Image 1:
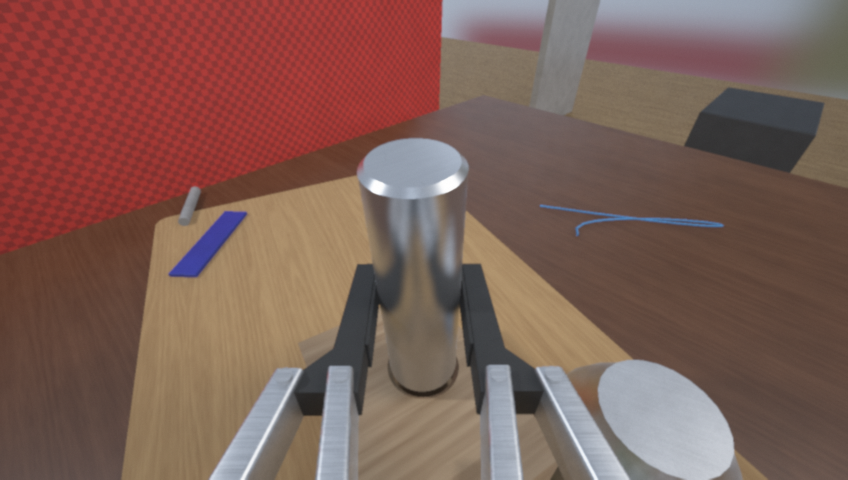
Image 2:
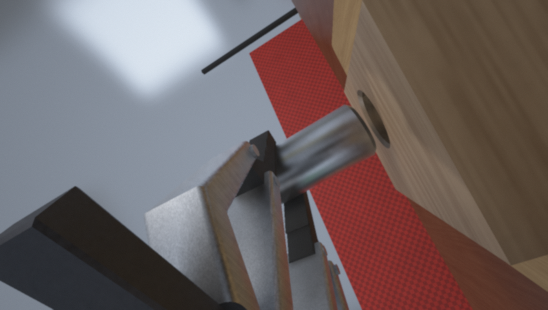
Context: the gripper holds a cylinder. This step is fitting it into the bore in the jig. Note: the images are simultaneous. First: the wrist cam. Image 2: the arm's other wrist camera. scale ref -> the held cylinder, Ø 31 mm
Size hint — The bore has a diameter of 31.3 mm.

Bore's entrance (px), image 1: (423, 364)
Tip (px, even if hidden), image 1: (422, 361)
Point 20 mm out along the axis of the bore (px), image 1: (423, 339)
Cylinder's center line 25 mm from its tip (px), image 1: (421, 330)
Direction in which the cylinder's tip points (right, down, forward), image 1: [0.03, 0.75, 0.66]
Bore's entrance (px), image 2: (372, 119)
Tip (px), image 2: (361, 127)
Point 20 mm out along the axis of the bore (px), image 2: (338, 136)
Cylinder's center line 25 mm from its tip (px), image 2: (320, 151)
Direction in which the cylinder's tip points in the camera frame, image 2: [0.85, -0.50, -0.19]
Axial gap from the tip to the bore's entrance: 0.72 cm
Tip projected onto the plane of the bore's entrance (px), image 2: (374, 121)
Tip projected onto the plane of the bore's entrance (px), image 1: (422, 369)
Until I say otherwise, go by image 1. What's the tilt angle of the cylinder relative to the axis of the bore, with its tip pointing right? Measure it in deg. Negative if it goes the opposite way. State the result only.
2
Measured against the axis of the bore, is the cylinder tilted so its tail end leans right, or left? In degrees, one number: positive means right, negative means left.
-2
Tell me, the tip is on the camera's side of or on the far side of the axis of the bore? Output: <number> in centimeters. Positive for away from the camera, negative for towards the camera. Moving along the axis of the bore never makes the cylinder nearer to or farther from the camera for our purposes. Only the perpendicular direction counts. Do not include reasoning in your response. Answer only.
-0.29
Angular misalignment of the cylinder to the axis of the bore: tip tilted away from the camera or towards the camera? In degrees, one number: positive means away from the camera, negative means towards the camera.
4
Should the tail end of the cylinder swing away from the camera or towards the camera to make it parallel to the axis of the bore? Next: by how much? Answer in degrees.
4 deg away
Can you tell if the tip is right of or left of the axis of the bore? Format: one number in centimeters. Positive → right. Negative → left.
-0.01
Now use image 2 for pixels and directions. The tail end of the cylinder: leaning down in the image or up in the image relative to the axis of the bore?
Down
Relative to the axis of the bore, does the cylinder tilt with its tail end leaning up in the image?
No
